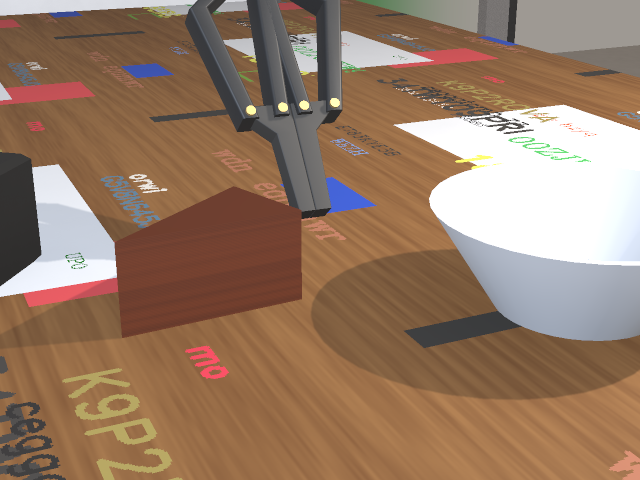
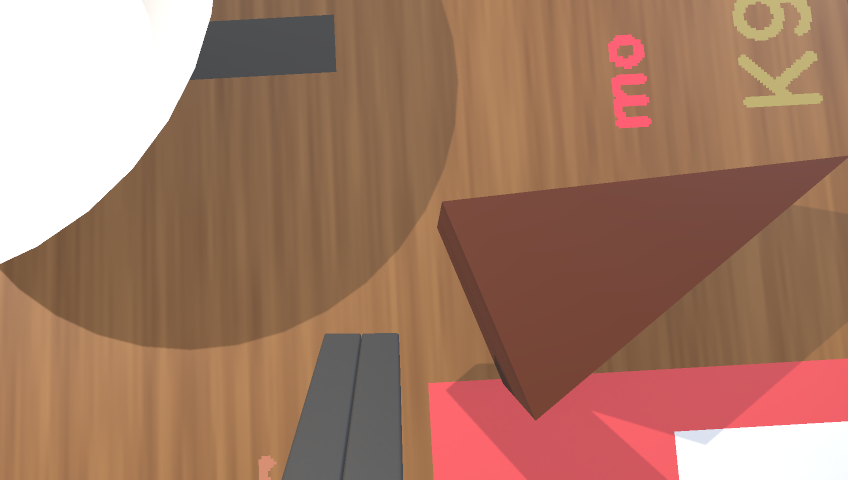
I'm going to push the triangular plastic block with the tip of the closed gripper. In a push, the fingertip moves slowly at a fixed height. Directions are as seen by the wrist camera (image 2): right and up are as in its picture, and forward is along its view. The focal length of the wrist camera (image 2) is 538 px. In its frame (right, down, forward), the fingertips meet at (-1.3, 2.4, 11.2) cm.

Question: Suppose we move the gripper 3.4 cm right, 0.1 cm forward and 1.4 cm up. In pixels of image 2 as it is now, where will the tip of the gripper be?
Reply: (524, 285)

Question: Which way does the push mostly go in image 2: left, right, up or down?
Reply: right

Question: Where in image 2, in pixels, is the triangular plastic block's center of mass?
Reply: (580, 262)

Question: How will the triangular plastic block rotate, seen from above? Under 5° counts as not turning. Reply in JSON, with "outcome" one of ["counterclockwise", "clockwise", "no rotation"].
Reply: {"outcome": "no rotation"}

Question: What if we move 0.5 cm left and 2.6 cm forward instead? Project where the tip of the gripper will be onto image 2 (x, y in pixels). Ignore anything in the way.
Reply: (355, 332)

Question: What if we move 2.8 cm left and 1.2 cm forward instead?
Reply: (246, 342)
